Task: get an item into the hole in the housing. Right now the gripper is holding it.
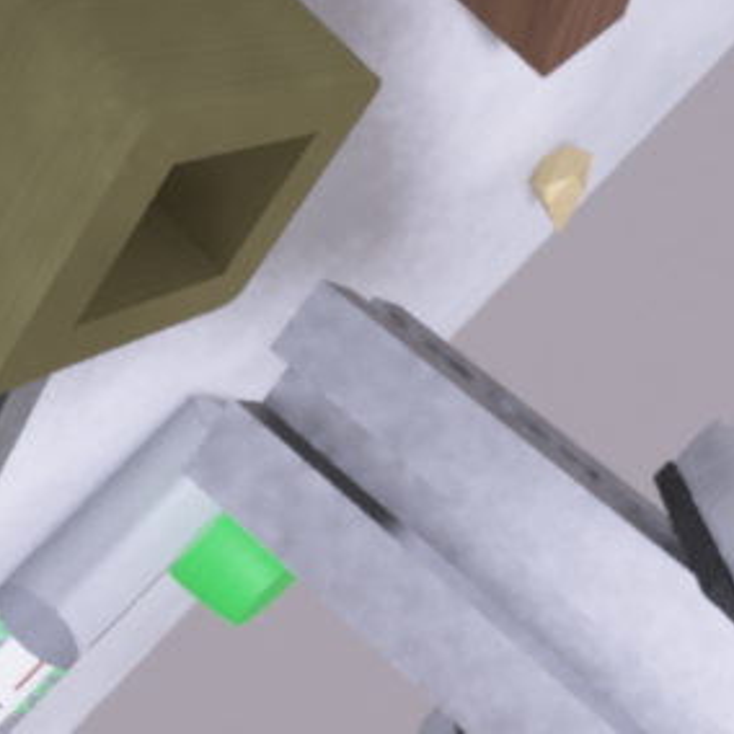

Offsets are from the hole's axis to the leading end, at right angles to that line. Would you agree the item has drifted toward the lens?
No
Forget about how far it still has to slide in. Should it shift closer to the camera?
Yes
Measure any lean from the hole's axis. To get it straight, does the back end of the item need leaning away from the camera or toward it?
Away from the camera
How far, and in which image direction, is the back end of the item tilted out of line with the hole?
6.6° to the right
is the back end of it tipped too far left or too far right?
right
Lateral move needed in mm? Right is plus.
3 mm
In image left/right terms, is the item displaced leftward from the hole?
Yes
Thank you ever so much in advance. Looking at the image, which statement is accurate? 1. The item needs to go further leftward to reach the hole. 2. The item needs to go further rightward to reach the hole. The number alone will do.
2
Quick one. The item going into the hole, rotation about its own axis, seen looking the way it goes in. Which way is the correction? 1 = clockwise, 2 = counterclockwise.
2
